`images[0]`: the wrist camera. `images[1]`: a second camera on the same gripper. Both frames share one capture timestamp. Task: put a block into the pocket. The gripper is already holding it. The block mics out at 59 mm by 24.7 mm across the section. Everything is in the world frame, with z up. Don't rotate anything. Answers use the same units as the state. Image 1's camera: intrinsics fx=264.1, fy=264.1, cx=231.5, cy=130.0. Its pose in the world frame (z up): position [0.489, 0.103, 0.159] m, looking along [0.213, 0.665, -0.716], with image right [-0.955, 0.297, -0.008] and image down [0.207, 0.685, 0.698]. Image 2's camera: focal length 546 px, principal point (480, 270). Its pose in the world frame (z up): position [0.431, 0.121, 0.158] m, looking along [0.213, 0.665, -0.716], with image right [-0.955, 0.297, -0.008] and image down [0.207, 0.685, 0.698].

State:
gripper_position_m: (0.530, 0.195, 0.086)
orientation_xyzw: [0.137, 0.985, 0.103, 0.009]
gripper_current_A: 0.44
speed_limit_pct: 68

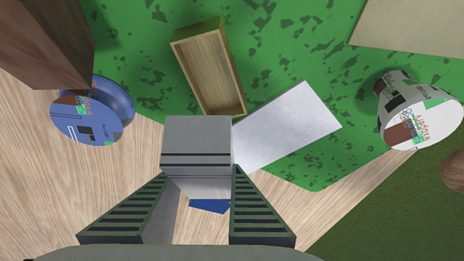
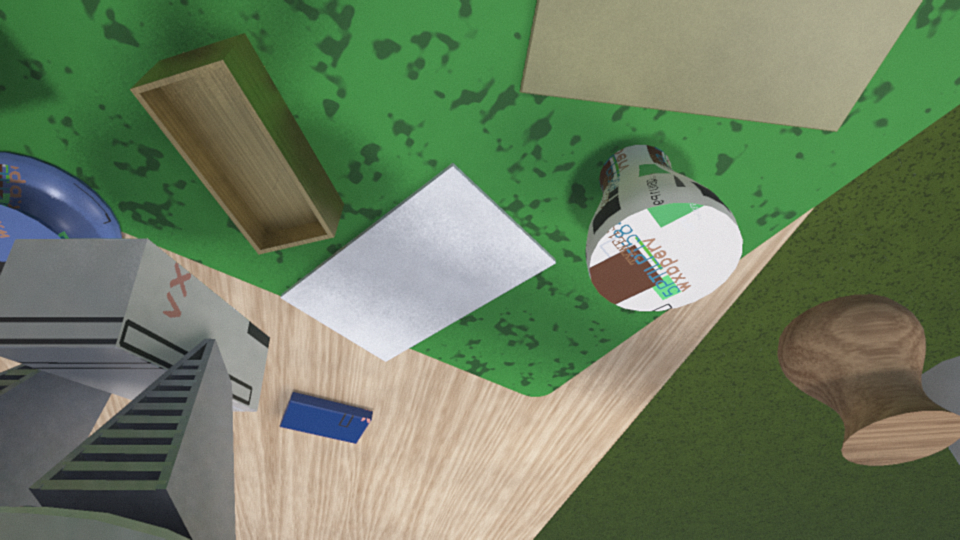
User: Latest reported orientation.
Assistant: [0.137, 0.985, 0.103, 0.009]
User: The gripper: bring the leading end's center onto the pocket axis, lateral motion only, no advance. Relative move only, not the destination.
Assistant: (0.001, 0.002, 0.000)
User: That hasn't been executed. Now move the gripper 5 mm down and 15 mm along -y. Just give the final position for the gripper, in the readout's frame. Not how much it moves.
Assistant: (0.530, 0.180, 0.081)
